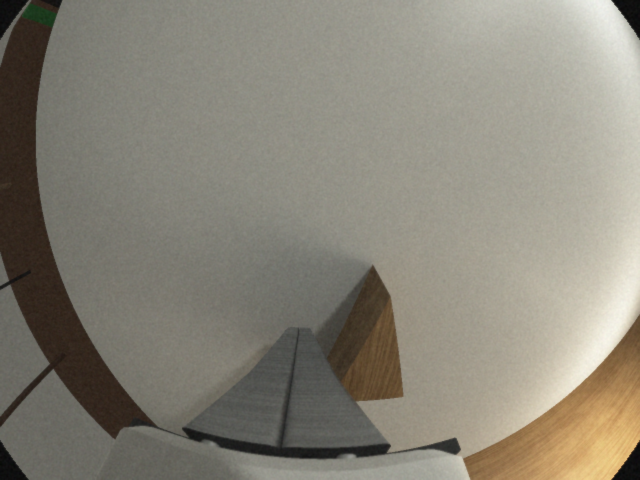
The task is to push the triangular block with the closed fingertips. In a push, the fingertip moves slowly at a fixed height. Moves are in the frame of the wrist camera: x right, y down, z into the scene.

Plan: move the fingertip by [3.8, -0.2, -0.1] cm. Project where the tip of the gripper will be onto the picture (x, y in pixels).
[369, 325]

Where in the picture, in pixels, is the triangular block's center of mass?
[368, 352]

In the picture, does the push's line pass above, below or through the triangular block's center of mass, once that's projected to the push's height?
Above it

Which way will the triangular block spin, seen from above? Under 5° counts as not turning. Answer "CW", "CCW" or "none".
CW
